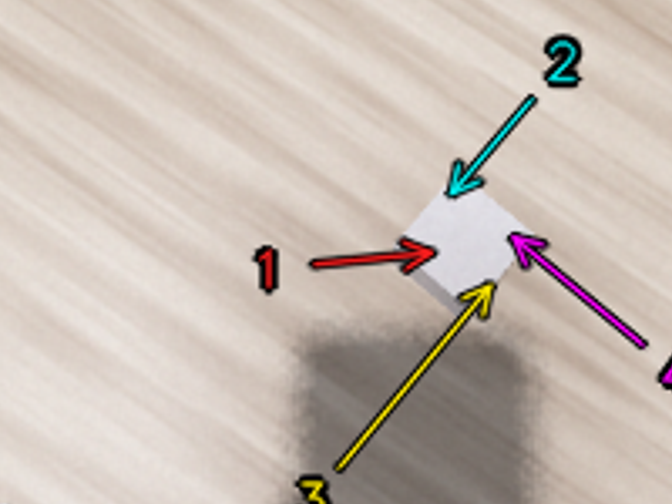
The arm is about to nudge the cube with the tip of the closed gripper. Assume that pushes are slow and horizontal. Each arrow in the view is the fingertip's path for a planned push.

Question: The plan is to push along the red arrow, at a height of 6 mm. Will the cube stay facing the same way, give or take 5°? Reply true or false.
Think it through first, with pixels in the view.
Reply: The push goes from [314, 264] to [431, 253].
In the view, it goes mostly right.
The center of mass is at [459, 247]. Projected to the push's height, it's at [457, 251].
The push's line passes through the center of mass.
Pushing right, through the center of mass, slides it with almost no turn.
Answer: true
